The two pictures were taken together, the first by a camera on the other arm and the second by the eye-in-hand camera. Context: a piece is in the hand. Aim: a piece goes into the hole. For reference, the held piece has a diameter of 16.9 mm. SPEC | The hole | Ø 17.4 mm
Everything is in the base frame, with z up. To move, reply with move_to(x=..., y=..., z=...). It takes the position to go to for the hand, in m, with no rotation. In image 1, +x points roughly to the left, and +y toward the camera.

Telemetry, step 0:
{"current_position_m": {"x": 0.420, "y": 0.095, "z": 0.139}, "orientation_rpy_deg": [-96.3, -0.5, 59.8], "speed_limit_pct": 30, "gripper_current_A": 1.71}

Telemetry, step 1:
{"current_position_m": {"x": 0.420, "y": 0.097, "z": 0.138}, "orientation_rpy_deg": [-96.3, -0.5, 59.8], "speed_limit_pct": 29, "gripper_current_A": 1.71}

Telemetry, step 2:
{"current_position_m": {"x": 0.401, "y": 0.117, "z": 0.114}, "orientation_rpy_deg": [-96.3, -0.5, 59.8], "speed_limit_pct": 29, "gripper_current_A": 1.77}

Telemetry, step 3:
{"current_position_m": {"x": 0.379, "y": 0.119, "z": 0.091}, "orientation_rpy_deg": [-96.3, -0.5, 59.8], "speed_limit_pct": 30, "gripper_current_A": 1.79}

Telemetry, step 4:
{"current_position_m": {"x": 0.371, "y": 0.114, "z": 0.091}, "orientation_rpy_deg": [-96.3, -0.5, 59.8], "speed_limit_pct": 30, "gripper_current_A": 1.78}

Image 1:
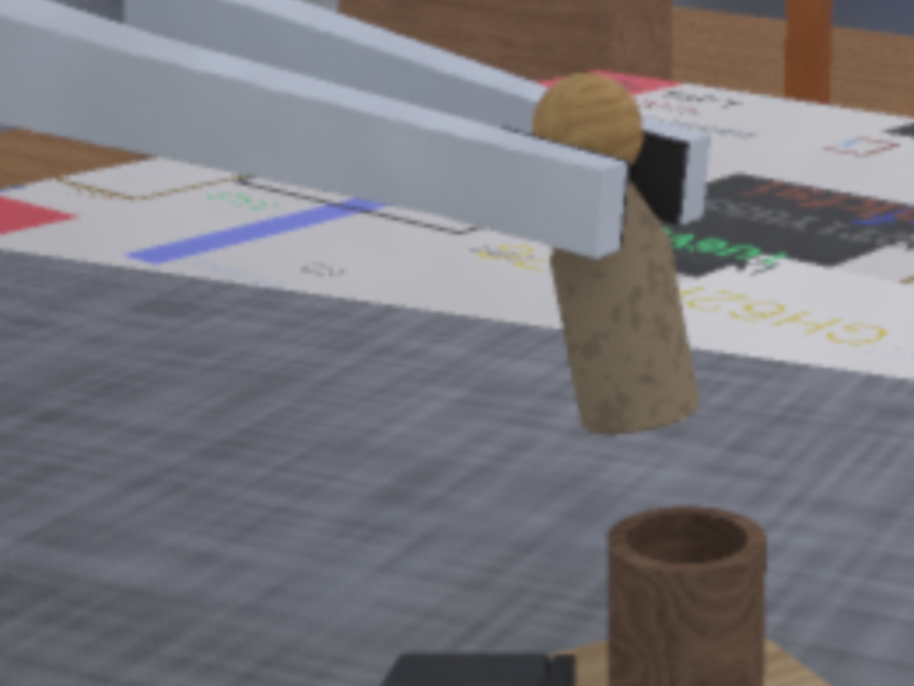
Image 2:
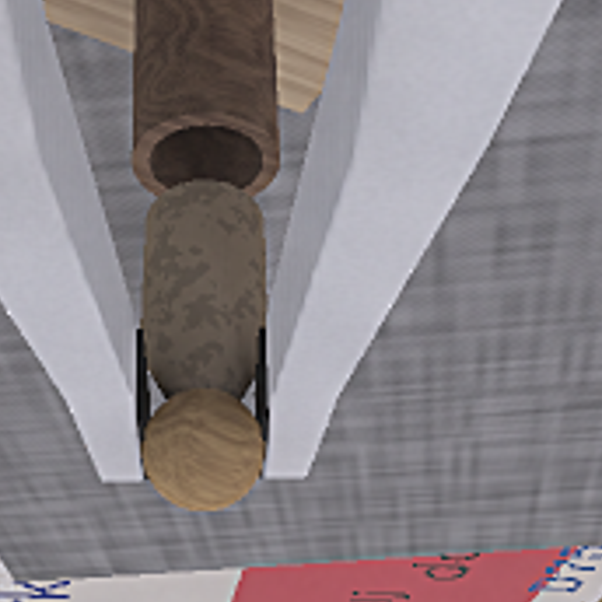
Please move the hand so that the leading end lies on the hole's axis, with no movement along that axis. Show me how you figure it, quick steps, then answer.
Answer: Now at {"x": 0.371, "y": 0.114, "z": 0.091}
Move by {"x": -0.007, "y": 0.003, "z": 0.000}
x: 0.371 - 0.007 = 0.364
y: 0.114 + 0.003 = 0.117
z: 0.091 + 0.000 = 0.091
So: move_to(x=0.364, y=0.117, z=0.091)
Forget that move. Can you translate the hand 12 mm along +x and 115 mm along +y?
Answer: move_to(x=0.383, y=0.229, z=0.091)
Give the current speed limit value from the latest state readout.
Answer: 30%
